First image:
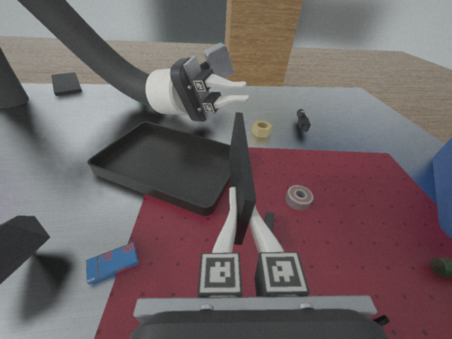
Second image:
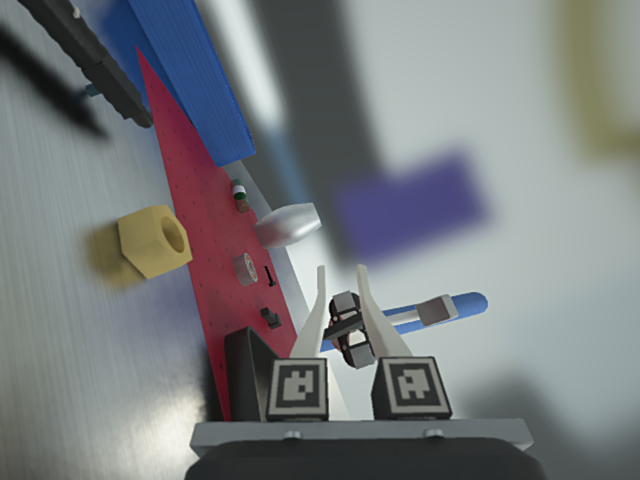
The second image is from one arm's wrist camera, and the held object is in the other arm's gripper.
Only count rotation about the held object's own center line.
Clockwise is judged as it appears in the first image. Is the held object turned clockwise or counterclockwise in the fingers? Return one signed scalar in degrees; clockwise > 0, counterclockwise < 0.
+7

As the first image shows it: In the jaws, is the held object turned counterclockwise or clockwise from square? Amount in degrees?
7 degrees clockwise
